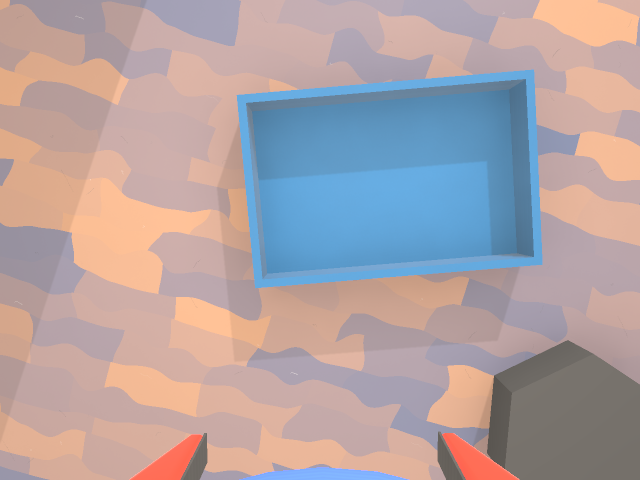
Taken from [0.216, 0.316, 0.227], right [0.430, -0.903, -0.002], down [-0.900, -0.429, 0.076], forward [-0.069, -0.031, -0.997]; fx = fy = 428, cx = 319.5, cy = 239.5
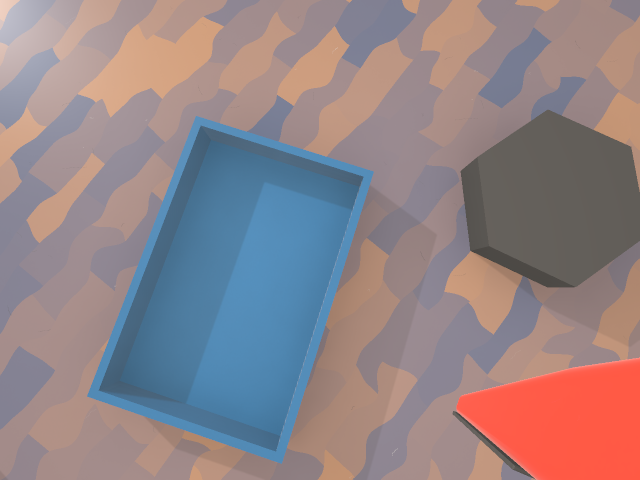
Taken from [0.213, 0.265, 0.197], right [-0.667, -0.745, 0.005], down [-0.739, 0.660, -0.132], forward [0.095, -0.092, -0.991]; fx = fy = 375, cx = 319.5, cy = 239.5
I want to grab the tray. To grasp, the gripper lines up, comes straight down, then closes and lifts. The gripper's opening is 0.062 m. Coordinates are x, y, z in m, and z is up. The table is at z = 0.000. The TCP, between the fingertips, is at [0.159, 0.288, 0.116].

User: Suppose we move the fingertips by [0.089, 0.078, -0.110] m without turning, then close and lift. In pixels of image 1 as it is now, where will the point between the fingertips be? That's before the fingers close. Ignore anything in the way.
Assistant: [257, 108]

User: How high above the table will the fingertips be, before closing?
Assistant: 0.005 m

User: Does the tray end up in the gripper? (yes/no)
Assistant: no

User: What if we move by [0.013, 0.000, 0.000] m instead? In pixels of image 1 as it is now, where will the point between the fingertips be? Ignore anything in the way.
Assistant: [343, 402]

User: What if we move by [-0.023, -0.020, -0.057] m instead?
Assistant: [343, 438]
